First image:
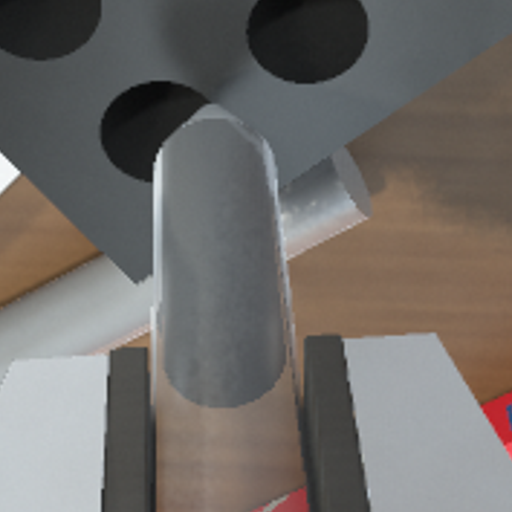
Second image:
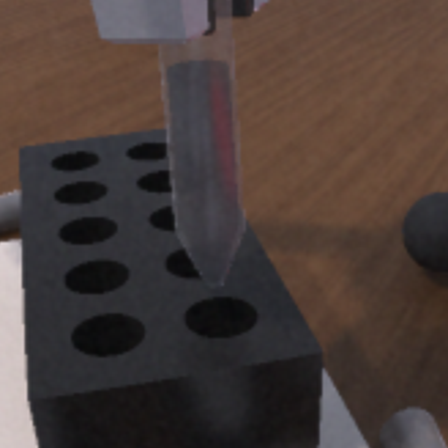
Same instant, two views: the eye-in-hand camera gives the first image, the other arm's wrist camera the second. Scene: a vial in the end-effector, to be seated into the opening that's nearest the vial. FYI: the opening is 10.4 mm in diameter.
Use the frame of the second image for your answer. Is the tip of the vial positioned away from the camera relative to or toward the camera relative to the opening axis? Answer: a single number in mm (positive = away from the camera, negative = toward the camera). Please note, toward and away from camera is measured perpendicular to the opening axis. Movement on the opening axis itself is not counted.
+5

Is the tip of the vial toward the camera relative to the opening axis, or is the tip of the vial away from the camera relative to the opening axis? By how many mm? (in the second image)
Away, 5 mm

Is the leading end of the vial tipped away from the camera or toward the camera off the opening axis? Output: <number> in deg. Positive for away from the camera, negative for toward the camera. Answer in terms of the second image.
-3.2

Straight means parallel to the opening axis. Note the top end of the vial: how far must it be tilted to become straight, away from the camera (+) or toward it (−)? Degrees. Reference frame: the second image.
-3.2°

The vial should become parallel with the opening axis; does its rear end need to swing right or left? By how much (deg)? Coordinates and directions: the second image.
Right, 1.9°

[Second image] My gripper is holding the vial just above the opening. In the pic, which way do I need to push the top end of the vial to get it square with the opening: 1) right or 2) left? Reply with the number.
1

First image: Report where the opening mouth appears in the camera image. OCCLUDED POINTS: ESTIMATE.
(160, 132)

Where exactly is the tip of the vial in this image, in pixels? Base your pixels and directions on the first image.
(211, 116)

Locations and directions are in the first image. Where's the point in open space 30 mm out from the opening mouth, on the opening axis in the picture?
(144, 376)

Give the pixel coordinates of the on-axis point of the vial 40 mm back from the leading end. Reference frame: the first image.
(229, 444)

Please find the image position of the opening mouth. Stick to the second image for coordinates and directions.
(220, 316)

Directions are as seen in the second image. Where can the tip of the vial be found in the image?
(214, 284)

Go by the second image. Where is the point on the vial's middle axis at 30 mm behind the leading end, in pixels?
(198, 79)

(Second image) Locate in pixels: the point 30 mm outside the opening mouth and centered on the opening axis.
(212, 111)

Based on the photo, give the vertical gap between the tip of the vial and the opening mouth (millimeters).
2 mm

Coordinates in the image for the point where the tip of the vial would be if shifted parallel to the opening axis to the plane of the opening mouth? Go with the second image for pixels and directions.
(215, 296)

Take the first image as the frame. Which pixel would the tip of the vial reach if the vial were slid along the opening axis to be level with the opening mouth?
(212, 102)
